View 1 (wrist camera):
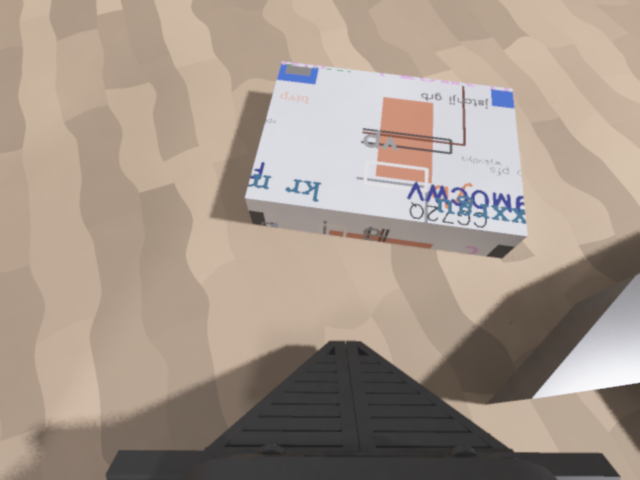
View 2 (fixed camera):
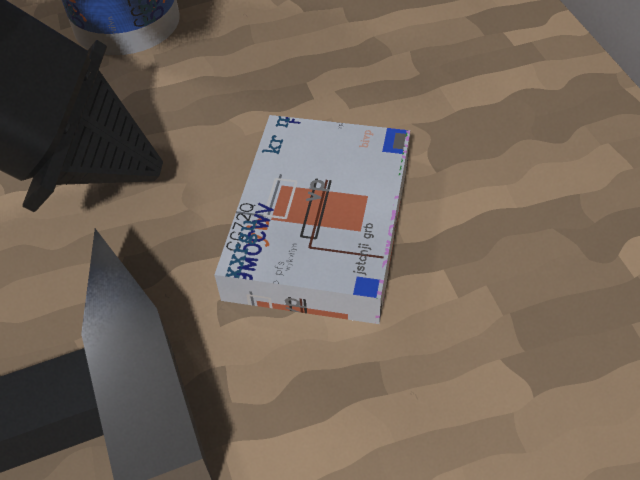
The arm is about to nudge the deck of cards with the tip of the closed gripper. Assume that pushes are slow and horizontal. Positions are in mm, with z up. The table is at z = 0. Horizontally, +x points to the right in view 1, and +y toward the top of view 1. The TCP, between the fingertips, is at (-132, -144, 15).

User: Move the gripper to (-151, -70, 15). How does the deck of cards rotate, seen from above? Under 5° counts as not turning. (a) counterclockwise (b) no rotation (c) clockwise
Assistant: c

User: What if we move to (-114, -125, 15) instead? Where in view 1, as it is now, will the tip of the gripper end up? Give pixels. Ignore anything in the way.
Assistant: (397, 289)
